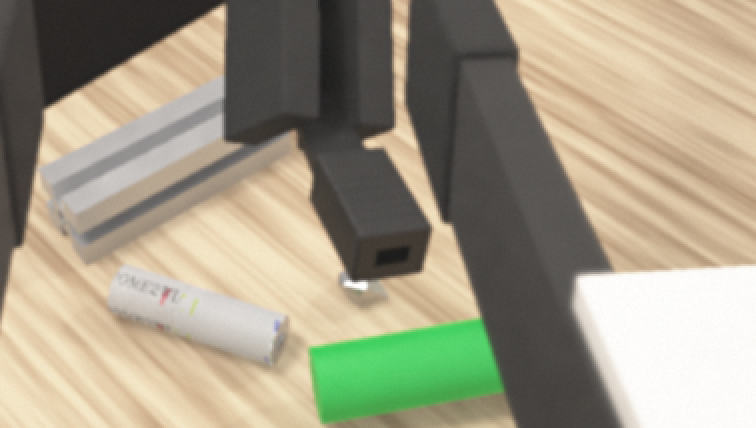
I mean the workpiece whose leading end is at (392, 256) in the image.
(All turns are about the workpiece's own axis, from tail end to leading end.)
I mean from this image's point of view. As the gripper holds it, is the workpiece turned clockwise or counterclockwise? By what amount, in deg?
15 degrees counterclockwise
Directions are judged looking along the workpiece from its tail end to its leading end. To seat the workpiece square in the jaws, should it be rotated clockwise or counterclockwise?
counterclockwise
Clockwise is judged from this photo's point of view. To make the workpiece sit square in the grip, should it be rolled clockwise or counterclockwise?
clockwise
